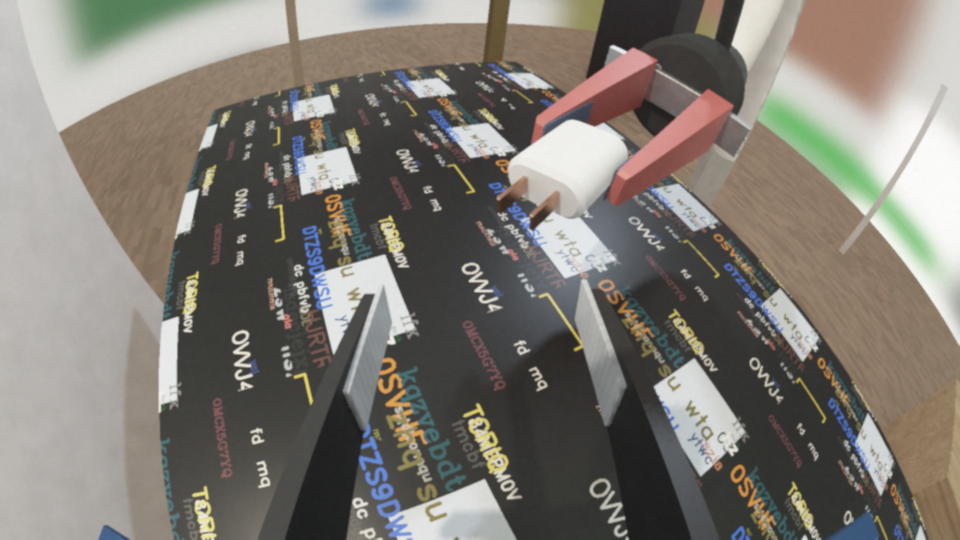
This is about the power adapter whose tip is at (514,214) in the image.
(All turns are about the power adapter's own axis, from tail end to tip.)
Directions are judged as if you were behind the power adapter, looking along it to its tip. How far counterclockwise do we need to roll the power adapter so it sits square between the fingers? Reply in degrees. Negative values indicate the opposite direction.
+9.0

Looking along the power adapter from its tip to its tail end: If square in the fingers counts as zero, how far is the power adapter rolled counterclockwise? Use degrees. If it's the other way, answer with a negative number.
+9.0

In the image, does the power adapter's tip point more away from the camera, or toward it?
Toward

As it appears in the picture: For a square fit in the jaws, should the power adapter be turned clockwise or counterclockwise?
Clockwise
